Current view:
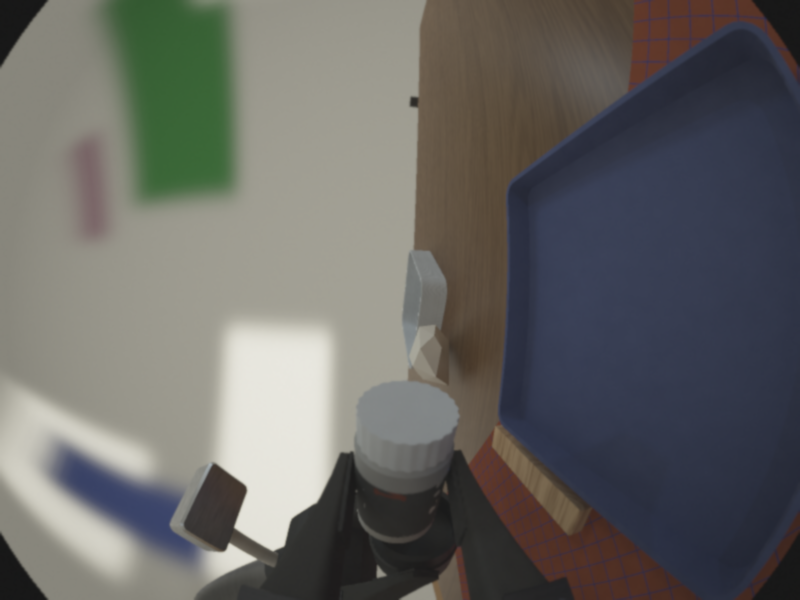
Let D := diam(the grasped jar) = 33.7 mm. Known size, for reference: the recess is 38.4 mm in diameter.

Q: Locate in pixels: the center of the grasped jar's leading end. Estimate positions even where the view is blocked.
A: (395, 513)
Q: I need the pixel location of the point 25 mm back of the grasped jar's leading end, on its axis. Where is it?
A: (399, 482)
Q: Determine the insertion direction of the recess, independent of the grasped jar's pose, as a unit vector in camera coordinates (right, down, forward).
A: [0.01, 0.92, 0.38]
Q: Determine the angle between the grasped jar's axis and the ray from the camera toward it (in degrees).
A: 30.3°
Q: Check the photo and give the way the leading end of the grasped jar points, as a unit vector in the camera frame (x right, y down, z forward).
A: [-0.07, 0.95, 0.30]
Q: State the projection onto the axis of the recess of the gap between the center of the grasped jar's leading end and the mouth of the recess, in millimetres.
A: 9 mm
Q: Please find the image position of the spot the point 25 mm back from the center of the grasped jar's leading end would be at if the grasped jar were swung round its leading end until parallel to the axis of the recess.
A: (394, 487)
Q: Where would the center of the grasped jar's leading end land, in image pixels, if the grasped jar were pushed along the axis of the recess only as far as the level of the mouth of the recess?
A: (396, 520)
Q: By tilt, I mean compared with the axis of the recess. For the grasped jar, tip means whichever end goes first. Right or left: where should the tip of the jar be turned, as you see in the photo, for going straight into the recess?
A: right
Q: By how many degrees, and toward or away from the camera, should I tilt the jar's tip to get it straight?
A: 5.1 degrees, away from the camera.
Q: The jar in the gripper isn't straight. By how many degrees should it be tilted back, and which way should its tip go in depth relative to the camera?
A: 5.1°, tip away from the camera
